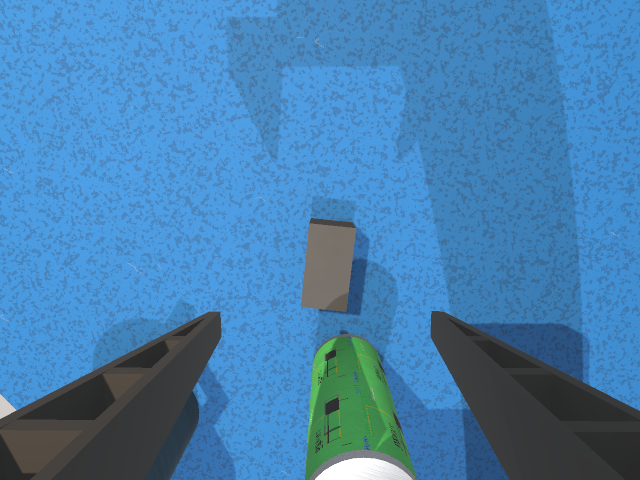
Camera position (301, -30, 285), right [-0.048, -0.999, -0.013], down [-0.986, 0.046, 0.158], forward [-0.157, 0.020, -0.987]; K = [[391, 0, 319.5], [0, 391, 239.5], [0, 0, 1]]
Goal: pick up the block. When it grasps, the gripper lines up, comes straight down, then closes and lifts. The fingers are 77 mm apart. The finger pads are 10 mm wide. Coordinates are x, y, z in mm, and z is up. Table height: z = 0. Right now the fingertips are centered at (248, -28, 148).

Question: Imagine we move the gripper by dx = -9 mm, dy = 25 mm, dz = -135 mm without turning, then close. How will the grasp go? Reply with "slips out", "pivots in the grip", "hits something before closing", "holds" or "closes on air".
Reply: hits something before closing
